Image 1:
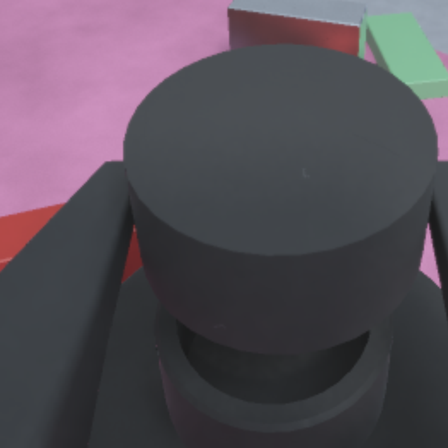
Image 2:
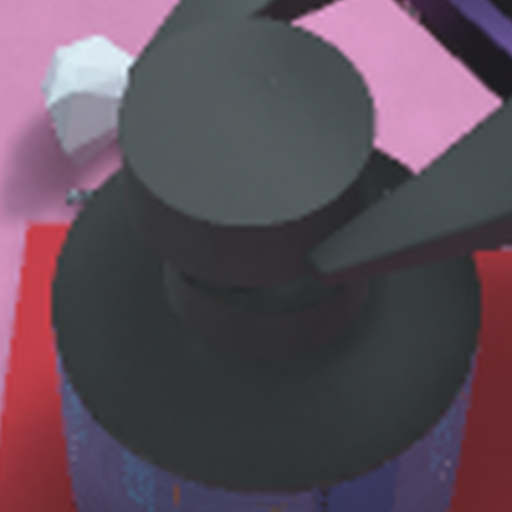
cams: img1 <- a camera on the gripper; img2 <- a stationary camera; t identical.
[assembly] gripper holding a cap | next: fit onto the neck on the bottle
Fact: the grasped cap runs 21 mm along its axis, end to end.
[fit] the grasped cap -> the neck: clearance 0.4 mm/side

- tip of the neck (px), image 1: (274, 307)
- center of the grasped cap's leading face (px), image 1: (282, 225)
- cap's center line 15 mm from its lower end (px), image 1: (281, 159)
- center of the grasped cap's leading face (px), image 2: (245, 183)
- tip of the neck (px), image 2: (267, 221)
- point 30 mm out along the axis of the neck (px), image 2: (270, 133)
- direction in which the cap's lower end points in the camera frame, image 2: [0.03, 0.56, 0.83]
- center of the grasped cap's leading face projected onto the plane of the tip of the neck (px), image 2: (245, 228)
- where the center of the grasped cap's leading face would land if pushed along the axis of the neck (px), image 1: (282, 285)
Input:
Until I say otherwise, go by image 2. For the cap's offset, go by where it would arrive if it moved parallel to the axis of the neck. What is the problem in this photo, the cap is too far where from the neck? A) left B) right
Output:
A
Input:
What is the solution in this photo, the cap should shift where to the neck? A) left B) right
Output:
B
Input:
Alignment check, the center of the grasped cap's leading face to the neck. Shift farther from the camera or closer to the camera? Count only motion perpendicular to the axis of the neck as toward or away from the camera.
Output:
farther
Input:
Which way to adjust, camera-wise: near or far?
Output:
Far.
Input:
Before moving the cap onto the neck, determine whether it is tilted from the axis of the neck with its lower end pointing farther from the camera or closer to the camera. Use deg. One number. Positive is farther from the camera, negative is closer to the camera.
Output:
0.0
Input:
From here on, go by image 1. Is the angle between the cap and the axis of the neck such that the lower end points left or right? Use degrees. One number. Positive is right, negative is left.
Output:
0.0
